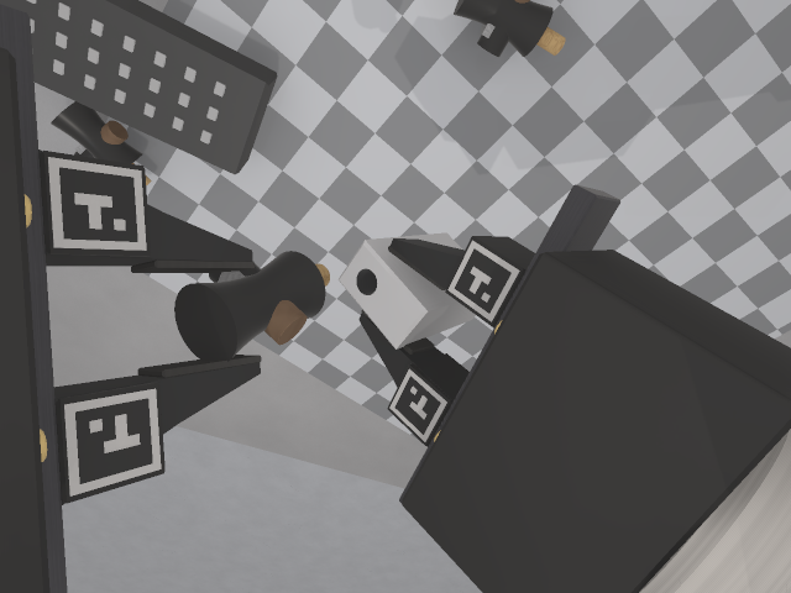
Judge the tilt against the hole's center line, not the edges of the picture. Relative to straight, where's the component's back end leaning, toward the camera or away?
It's leaning toward the camera.

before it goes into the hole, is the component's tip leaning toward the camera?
no

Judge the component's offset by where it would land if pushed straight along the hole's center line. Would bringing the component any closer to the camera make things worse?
No

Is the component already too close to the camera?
No

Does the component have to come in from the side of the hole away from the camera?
Yes

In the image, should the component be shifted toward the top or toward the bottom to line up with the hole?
Toward the bottom

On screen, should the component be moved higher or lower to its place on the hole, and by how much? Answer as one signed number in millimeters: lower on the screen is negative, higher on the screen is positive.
-4.3 mm

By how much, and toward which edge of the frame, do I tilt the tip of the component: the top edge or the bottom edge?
9° toward the bottom edge

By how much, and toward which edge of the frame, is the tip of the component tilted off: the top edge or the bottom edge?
9° toward the top edge

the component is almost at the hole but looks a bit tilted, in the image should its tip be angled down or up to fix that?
its tip should be angled down.
